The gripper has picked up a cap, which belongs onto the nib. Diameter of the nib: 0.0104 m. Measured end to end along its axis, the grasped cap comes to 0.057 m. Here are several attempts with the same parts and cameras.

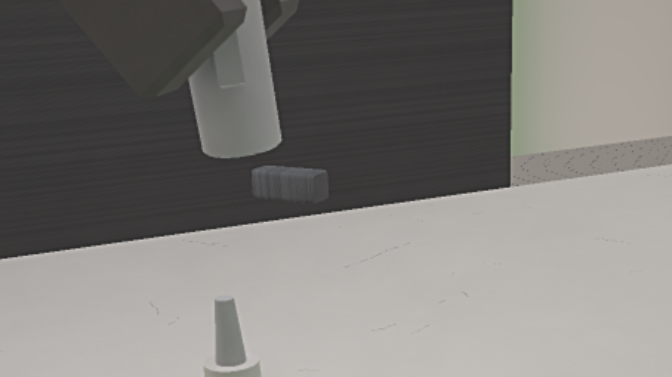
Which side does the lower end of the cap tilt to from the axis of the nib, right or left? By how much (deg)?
5° right
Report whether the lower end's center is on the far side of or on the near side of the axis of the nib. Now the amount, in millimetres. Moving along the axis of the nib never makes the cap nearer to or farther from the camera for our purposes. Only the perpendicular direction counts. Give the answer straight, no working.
14 mm to the far side
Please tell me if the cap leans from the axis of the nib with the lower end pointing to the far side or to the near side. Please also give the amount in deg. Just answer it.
6° to the far side
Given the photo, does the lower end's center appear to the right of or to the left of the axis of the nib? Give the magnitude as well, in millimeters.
6 mm right

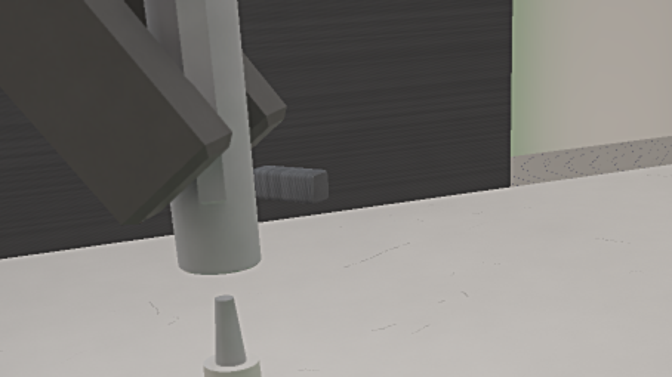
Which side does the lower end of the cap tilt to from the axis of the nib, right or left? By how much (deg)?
0°
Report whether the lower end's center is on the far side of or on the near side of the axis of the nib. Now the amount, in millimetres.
0 mm
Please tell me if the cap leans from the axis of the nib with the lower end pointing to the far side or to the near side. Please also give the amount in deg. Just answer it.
0°
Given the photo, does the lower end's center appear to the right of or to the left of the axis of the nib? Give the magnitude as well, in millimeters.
0 mm

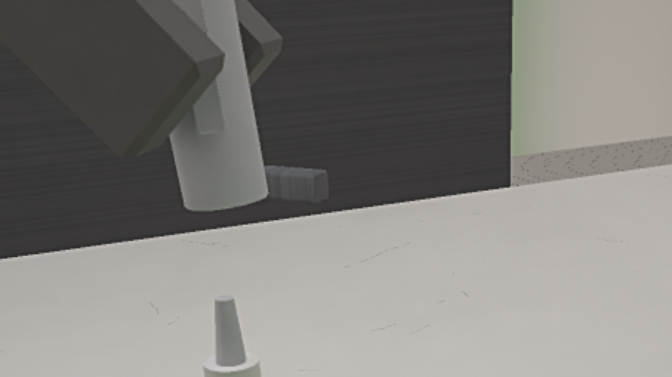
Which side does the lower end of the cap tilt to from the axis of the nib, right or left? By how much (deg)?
5° right
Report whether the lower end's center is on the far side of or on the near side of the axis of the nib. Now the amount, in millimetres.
0 mm
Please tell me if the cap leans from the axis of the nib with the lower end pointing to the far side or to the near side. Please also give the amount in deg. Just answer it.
2° to the near side
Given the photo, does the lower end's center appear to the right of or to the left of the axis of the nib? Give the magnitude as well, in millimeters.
2 mm right

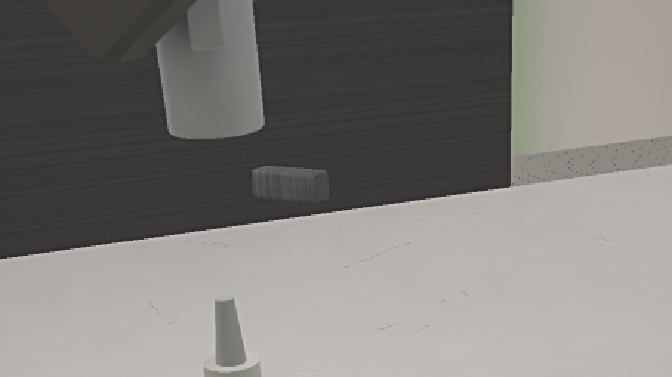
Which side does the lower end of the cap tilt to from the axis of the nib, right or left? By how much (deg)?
1° right
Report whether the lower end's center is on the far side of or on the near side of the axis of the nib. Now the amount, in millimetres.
14 mm to the near side
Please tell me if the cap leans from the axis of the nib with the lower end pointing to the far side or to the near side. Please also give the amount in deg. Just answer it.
3° to the far side
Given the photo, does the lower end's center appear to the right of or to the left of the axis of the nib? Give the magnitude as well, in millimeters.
2 mm right

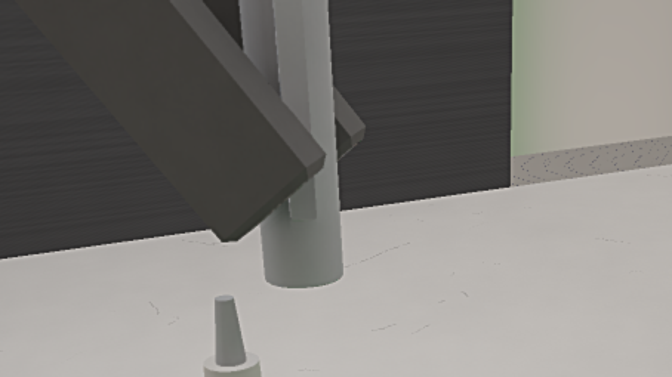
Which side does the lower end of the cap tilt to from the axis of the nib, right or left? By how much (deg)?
0°
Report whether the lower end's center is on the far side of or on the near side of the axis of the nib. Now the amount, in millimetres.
5 mm to the far side
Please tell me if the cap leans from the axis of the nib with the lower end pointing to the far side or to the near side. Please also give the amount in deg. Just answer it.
0°
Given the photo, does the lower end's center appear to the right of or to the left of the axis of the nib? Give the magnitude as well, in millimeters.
13 mm right

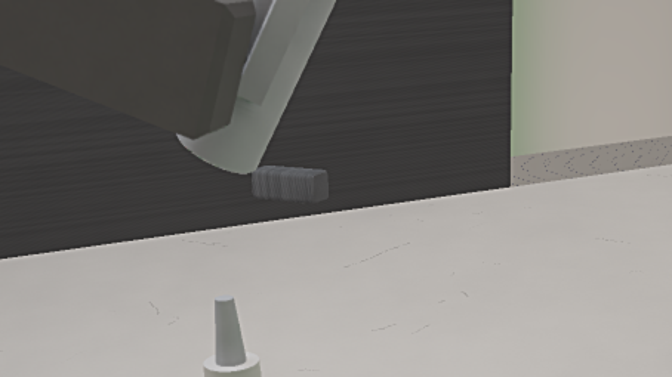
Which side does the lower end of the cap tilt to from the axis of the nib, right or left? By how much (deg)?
28° left
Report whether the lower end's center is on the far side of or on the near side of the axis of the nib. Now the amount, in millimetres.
1 mm to the near side
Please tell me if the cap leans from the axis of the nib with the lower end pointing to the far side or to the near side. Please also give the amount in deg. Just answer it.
14° to the far side
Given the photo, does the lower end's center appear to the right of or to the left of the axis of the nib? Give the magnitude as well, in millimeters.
1 mm right

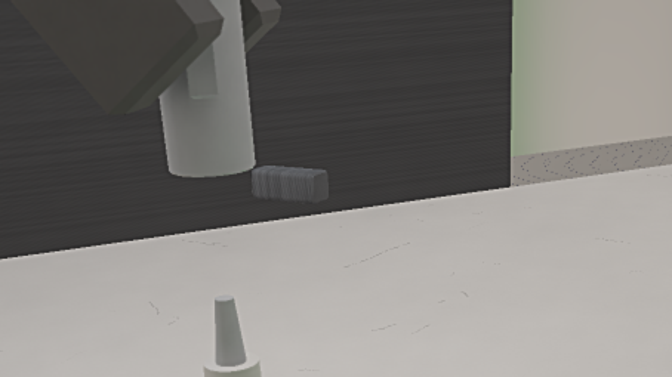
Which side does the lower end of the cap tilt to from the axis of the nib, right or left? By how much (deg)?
0°
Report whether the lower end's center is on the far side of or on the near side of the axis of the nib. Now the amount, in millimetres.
0 mm
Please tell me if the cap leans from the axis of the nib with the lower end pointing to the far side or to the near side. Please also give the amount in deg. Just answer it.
0°
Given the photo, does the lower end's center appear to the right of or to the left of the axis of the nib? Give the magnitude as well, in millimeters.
0 mm

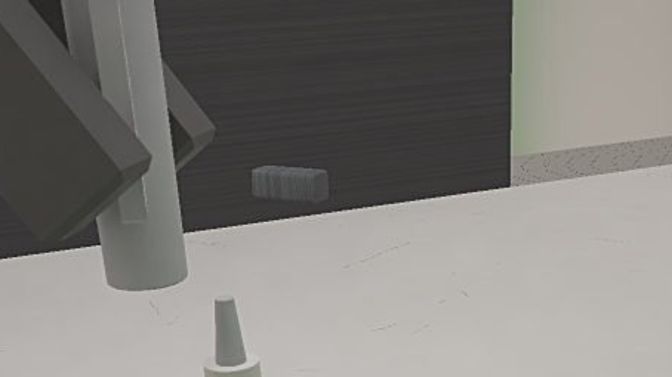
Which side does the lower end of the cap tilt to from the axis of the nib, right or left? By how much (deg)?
0°
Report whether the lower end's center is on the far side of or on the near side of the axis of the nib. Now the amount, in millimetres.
6 mm to the far side
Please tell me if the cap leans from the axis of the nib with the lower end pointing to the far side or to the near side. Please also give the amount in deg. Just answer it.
0°
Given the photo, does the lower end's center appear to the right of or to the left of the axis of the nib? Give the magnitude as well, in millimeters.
12 mm left
